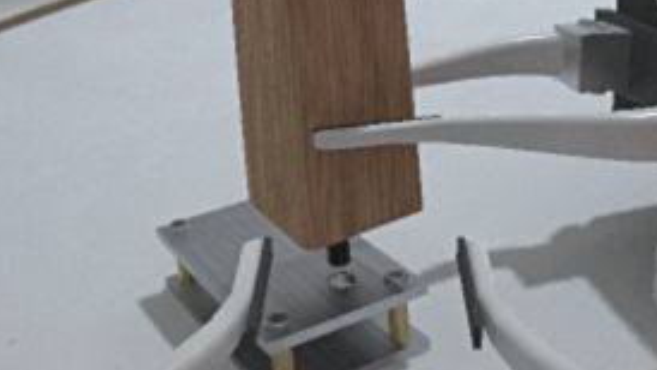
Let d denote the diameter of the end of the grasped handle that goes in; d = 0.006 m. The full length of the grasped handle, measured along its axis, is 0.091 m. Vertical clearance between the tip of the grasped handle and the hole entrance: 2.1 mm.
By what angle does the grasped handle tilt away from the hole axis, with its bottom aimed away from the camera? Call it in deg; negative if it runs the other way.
3
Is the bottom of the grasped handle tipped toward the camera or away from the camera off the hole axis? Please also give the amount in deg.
3 degrees away
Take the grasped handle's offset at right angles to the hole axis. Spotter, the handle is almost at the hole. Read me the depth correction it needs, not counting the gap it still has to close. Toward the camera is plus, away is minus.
+5.4 mm
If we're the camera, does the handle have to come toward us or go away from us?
toward us
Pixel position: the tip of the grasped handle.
[339, 261]
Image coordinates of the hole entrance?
[342, 279]
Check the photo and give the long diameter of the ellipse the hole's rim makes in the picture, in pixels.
27
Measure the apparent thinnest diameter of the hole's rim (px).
13
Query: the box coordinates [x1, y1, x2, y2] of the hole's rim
[329, 272, 355, 286]
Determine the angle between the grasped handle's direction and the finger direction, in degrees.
94
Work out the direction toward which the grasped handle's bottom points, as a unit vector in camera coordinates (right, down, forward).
[0.07, 0.87, 0.49]
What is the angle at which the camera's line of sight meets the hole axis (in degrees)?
60
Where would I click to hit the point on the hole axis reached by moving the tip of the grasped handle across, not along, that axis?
[341, 271]
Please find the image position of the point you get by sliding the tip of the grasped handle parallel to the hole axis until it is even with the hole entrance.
[340, 268]
